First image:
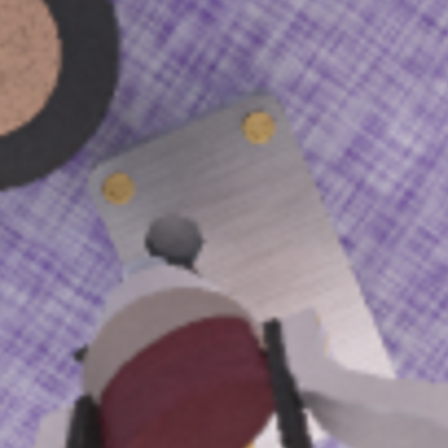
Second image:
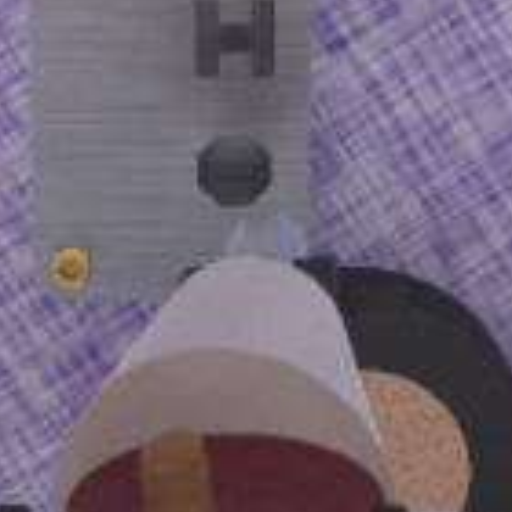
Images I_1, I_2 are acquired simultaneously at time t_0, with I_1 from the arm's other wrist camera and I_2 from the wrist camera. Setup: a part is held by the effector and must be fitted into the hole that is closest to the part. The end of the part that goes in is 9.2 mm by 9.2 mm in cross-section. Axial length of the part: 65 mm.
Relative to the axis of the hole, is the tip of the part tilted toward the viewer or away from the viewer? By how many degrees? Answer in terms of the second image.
5° away

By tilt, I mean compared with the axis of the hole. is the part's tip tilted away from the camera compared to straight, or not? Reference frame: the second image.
yes

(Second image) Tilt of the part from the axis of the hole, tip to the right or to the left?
right

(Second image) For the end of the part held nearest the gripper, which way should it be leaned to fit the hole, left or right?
right

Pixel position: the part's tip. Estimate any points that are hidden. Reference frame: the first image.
[148, 280]

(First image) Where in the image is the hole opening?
[174, 242]

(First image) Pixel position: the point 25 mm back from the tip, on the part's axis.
[162, 328]

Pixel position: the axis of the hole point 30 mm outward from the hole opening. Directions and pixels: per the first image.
[166, 285]

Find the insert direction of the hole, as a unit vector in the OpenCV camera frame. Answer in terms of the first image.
[0.01, -0.32, 0.95]

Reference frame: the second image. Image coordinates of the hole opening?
[234, 169]

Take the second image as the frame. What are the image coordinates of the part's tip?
[269, 248]

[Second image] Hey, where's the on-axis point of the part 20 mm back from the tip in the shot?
[252, 340]

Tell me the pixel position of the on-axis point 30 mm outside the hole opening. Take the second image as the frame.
[236, 296]

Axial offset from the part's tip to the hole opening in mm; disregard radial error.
21 mm

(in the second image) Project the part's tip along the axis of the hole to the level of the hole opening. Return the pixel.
[263, 168]

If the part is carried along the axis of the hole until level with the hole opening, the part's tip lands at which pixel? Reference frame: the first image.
[154, 251]
